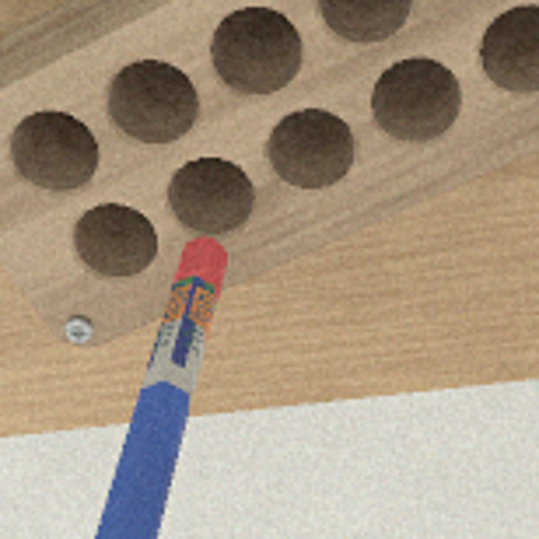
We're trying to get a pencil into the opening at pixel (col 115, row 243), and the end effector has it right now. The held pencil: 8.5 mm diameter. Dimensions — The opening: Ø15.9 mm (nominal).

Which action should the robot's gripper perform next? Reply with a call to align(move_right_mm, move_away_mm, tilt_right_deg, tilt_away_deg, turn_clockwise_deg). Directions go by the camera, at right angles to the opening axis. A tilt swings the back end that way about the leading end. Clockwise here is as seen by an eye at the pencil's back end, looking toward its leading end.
align(-16.8, 4.2, 4, -1, 0)
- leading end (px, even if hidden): (205, 254)
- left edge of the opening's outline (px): (73, 234)
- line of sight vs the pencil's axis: 31.5 degrees
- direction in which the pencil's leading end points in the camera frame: [0.07, -0.56, 0.83]
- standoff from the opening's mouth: 4.4 mm
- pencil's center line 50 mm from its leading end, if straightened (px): (182, 420)
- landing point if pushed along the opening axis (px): (207, 242)
